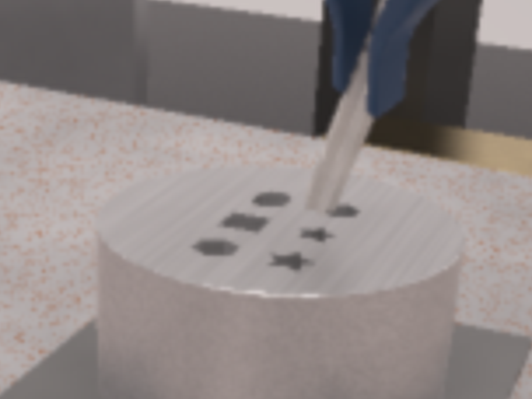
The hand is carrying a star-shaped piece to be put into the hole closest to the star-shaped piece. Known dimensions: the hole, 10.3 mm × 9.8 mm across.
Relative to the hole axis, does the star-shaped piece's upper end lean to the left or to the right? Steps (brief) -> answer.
Bottom at [317, 206]
30 mm back along its center line: [361, 97]
If it were straight, that would be at [328, 79]
The difference has a component of 34.3 px to the right
At about 4.49 px/mm, that's 34.3 / 4.49 = 7.6 mm
Its upper end leans asin(7.6 / 30) = 15° that way, so its bottom points to the left
Final answer: right
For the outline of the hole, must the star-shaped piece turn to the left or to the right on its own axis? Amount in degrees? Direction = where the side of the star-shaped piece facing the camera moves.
Unclear from this view: somewhere between 43° left and 4° right. A closer look or another angle would help.
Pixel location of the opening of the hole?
[316, 234]
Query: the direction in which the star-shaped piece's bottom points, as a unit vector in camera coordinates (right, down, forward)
[-0.25, 0.69, 0.68]
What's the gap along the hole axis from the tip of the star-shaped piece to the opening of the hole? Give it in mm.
6.2 mm
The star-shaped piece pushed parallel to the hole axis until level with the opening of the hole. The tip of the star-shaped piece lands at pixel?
[315, 231]
